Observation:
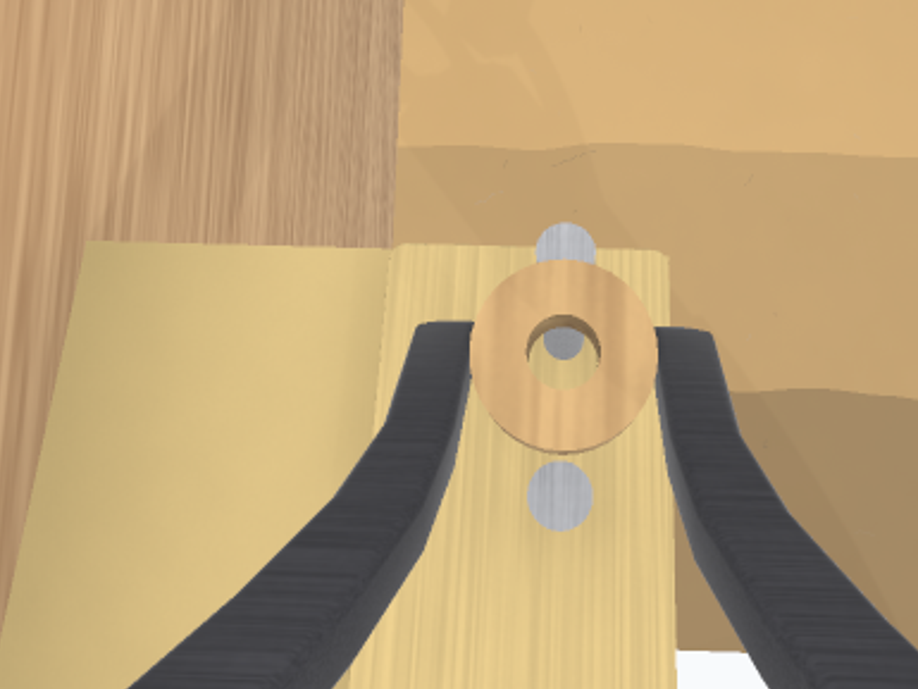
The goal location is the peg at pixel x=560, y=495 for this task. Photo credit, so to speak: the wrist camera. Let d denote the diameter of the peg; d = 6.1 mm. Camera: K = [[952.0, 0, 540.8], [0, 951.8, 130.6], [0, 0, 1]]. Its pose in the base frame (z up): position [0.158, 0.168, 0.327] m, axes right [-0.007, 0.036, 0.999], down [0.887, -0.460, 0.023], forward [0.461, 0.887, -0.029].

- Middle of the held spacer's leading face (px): (563, 362)
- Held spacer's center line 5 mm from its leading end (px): (563, 354)
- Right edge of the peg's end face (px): (592, 495)
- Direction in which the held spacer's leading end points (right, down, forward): [0.02, 0.37, 0.93]
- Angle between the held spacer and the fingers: 39°
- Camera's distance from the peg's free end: 9.4 cm
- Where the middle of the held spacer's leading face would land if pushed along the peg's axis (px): (563, 362)

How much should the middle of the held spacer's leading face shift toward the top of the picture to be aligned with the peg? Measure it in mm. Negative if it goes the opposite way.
-12.0

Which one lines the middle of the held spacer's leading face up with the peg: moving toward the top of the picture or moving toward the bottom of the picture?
Down

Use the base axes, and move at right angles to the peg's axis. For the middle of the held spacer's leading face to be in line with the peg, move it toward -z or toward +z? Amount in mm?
0.0 mm

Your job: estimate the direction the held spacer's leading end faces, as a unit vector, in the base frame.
[0.76, 0.65, 0.00]

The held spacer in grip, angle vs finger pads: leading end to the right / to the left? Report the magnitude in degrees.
0°

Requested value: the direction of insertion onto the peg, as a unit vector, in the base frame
[0.76, 0.65, 0.00]

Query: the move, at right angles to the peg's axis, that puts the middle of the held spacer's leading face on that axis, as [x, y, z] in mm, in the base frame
[7.9, -9.1, 0.0]
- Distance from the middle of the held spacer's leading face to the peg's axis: 12.1 mm
